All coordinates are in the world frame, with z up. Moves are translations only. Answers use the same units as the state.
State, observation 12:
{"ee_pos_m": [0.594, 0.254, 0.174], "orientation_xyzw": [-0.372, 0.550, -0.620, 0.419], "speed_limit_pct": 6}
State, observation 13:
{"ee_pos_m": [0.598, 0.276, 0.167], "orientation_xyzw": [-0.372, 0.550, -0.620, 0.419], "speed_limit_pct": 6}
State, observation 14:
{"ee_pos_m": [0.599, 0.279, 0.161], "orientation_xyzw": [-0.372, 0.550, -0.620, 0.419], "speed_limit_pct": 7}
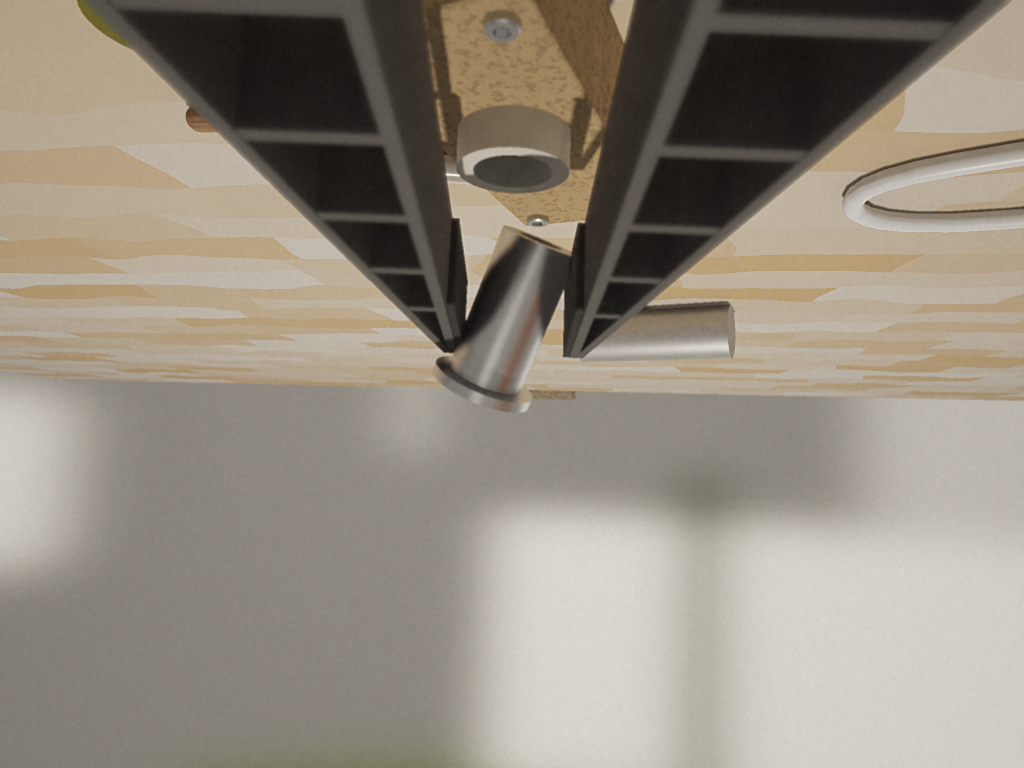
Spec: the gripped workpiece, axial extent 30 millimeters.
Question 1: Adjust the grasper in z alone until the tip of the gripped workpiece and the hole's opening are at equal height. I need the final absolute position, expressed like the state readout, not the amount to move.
[0.599, 0.279, 0.147]

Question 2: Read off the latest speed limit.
7%

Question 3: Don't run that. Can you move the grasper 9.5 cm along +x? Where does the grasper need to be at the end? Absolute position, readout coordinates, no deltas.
[0.694, 0.279, 0.161]

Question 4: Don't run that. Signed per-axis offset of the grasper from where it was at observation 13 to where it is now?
[0.001, 0.003, -0.006]
